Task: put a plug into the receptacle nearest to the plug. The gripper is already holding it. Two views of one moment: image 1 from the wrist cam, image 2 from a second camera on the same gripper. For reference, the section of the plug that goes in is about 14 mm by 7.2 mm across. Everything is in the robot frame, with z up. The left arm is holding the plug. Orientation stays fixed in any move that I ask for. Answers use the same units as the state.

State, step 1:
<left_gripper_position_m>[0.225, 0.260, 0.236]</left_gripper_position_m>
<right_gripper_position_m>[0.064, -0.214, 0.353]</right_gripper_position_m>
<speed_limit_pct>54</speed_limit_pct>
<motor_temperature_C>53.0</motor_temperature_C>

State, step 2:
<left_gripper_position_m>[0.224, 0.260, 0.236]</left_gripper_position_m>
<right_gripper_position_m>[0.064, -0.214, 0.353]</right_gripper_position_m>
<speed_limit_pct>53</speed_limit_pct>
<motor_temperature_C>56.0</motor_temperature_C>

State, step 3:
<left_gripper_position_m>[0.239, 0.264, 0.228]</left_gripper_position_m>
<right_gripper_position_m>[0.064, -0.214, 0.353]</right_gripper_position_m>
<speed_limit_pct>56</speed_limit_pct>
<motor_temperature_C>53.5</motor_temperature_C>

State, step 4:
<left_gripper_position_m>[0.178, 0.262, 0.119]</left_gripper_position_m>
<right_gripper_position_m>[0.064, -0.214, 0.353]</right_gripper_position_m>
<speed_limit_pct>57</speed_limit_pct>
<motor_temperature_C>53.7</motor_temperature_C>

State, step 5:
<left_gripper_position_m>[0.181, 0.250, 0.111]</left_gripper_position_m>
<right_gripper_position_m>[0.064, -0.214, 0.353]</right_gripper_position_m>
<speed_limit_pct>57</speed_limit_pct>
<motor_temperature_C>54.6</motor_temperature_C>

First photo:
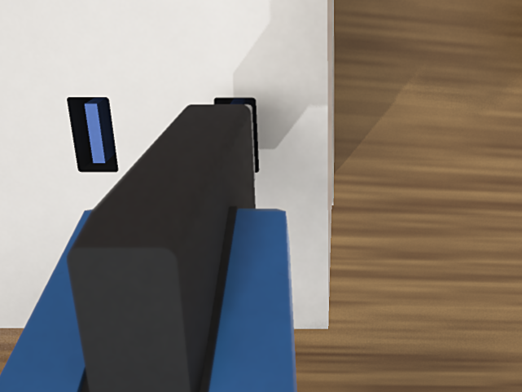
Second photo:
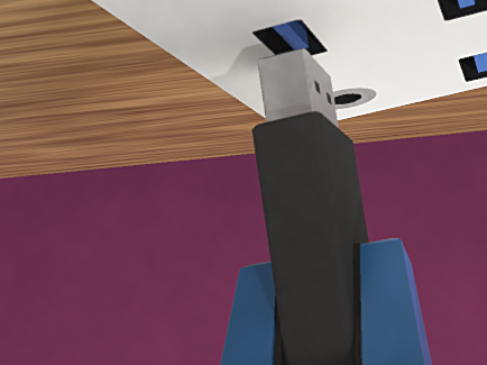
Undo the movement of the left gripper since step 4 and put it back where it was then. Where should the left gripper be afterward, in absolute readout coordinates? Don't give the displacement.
[0.178, 0.262, 0.119]
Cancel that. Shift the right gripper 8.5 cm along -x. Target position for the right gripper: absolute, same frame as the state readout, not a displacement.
[-0.021, -0.214, 0.353]
